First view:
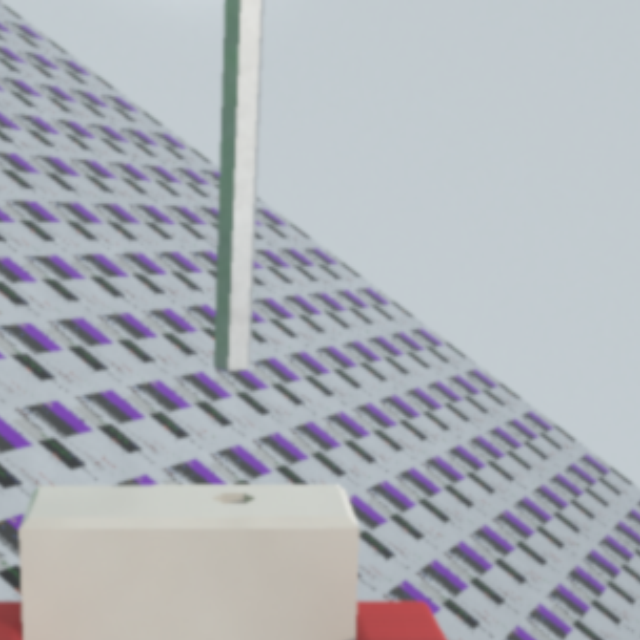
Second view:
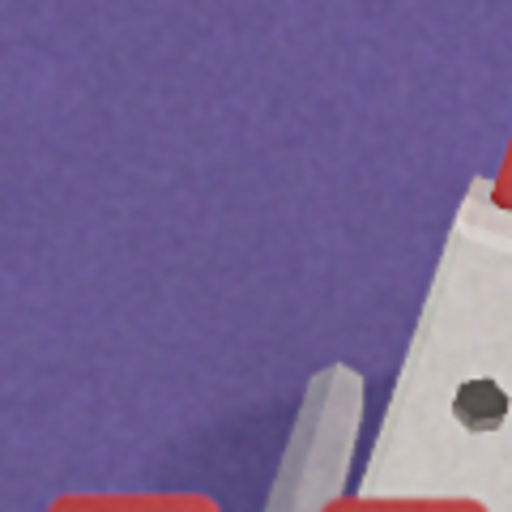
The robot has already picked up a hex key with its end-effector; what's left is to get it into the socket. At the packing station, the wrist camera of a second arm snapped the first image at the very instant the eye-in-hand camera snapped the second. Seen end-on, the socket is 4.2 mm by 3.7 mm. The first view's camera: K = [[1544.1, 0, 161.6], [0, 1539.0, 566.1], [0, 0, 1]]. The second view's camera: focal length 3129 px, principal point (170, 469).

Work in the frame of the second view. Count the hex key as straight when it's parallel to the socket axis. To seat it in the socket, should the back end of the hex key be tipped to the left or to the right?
left

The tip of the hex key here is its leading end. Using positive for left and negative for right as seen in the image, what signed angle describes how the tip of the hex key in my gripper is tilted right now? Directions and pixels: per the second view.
3°

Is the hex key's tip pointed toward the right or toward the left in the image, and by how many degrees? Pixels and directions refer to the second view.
Toward the left, 3°

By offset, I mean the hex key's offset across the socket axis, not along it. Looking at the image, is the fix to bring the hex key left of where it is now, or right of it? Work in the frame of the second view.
The fix is to bring it right.

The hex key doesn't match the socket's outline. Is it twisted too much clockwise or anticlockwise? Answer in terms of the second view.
anticlockwise

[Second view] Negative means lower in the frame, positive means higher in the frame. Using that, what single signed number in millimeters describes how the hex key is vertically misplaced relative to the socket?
+3 mm

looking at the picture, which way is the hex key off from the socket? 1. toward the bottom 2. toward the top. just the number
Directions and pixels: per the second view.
2
